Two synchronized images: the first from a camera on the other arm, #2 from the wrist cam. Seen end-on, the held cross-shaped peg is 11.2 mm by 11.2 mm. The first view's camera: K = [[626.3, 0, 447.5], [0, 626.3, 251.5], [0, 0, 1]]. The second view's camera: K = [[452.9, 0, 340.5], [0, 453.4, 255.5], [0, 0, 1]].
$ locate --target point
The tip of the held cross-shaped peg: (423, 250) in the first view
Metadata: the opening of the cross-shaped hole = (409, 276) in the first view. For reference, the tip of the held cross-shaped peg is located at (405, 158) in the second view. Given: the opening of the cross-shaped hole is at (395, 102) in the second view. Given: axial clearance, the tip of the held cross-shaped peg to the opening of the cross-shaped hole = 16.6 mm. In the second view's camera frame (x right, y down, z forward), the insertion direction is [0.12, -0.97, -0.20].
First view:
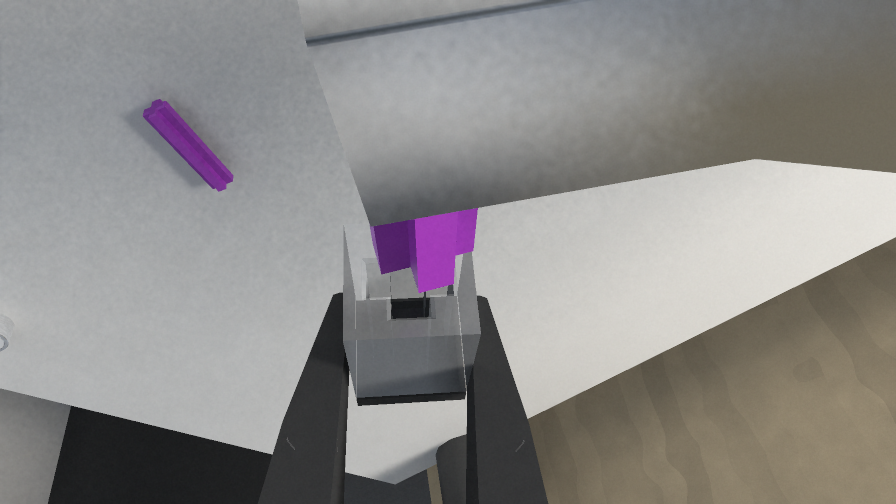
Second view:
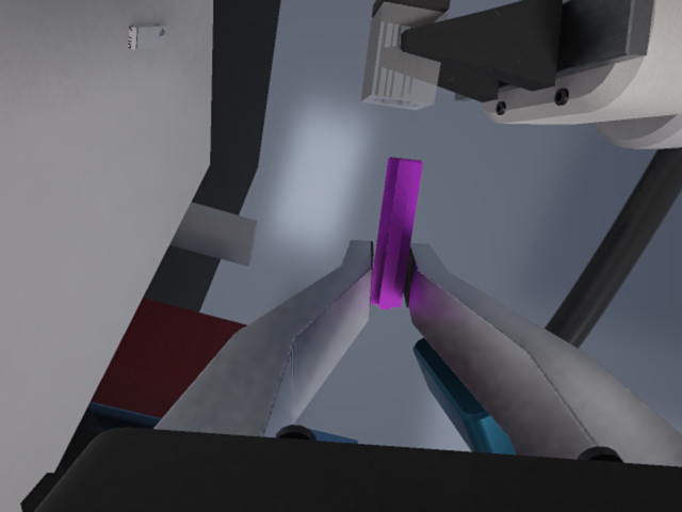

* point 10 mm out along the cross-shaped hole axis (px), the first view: (409, 240)
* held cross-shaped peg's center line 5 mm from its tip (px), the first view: (422, 228)
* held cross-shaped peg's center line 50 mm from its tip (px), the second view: (384, 304)
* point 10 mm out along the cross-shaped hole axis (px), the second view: (390, 135)
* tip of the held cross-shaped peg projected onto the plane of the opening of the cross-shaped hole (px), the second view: (413, 104)
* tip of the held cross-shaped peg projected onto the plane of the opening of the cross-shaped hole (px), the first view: (420, 310)
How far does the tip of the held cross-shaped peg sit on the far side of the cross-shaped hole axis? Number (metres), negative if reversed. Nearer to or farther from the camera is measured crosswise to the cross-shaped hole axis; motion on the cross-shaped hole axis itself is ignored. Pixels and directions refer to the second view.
0.000
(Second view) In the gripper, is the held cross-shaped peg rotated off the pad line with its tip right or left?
right
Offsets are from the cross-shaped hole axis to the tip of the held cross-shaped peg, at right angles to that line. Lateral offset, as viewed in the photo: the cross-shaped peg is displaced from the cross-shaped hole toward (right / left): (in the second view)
Right
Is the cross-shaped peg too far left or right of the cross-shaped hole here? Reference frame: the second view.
right
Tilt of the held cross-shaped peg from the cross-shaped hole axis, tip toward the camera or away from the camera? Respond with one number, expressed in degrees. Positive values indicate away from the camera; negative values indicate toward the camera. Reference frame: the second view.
-2
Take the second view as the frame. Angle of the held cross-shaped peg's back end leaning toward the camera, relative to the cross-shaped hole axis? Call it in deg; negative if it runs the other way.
-2
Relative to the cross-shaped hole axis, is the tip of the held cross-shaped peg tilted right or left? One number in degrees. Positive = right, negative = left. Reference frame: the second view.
0
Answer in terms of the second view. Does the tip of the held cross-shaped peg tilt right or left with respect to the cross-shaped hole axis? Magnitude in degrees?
0 degrees
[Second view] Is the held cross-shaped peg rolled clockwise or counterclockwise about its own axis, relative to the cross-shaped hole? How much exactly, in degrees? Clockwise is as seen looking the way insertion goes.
counterclockwise, 12 degrees
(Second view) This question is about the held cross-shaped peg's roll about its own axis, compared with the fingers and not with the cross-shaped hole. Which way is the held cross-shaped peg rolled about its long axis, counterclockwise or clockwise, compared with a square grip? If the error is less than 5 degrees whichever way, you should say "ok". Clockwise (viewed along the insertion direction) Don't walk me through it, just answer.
ok
